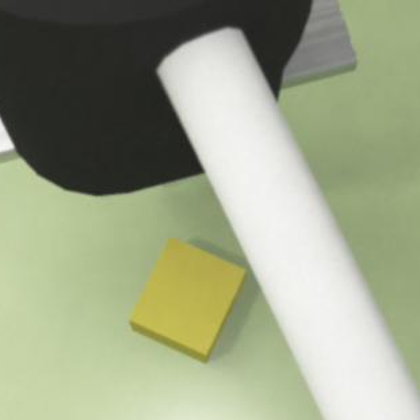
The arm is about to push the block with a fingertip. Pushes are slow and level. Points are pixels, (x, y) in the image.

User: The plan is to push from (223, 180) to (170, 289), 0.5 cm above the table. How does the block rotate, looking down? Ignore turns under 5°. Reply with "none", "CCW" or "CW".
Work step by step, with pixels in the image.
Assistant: In the image, it goes mostly down.
The center of mass is at (188, 300).
The push's line passes left of the center of mass.
Pushing down, left of the center of mass, turns it counterclockwise.
Answer: CCW
